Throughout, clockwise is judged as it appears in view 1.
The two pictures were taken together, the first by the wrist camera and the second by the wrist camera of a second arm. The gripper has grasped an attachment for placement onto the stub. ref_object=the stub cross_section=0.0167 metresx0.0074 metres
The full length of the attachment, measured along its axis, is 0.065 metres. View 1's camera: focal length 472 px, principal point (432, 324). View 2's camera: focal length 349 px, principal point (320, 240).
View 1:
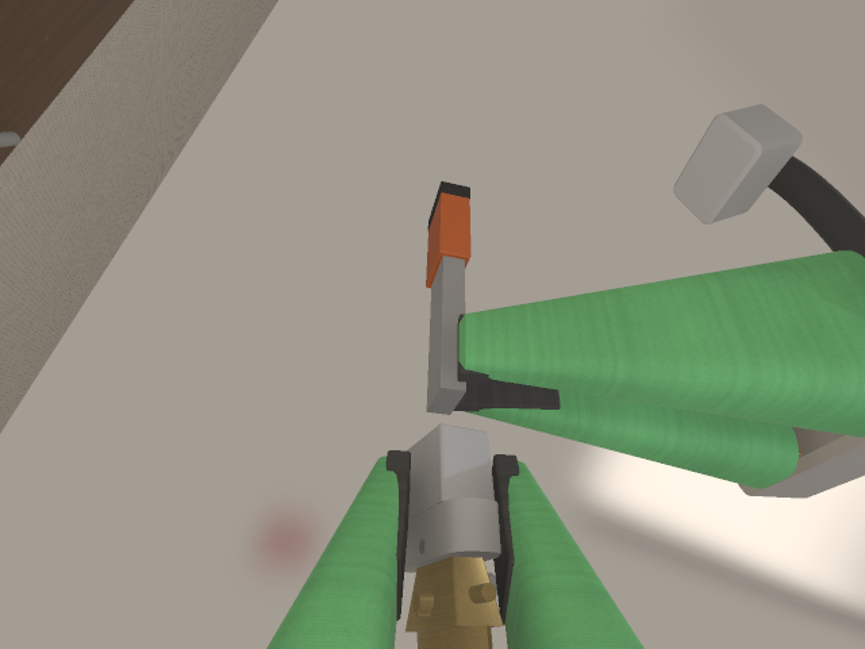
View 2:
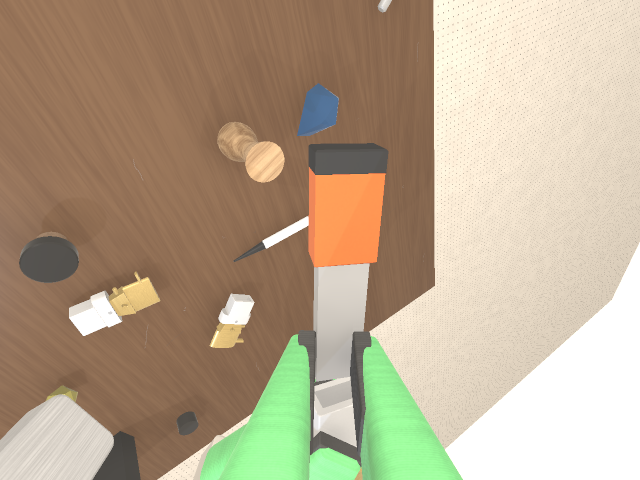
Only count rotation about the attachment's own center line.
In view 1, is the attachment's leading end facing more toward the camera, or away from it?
Away

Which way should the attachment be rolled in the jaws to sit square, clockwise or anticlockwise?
Anticlockwise
